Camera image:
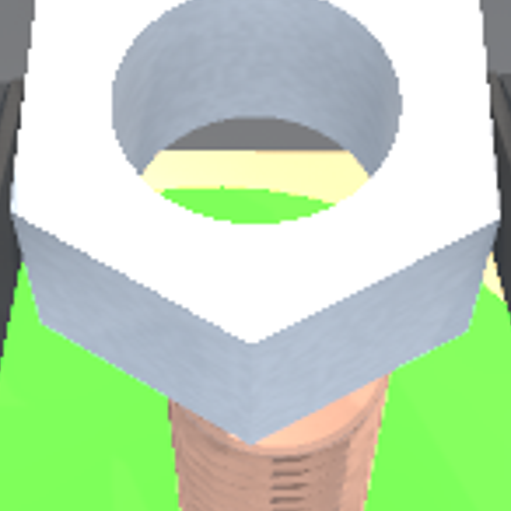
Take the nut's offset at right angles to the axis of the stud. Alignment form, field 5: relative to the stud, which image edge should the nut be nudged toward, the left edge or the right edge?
Right edge
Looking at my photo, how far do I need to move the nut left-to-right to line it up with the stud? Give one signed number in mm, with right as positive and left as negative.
+2.4 mm
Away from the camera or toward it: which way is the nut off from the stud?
away
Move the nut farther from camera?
No
